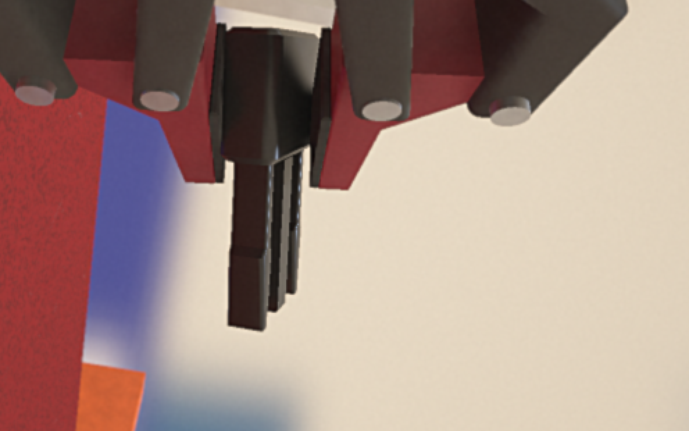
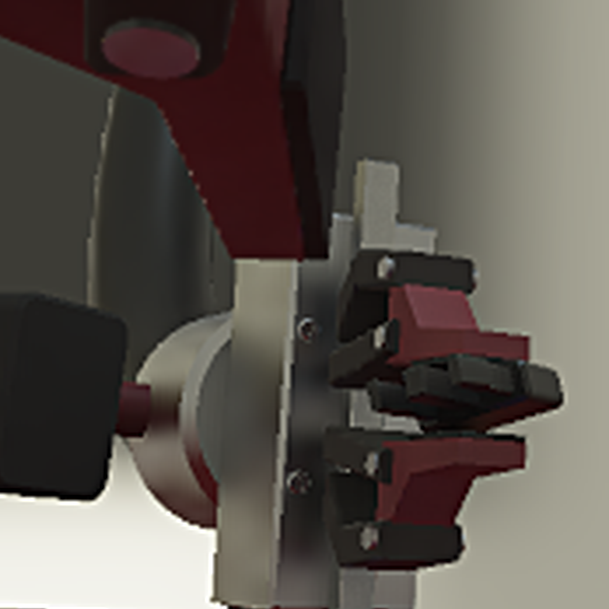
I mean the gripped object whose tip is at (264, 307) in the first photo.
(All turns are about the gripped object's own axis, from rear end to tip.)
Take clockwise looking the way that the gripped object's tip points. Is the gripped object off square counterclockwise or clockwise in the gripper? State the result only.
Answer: Clockwise
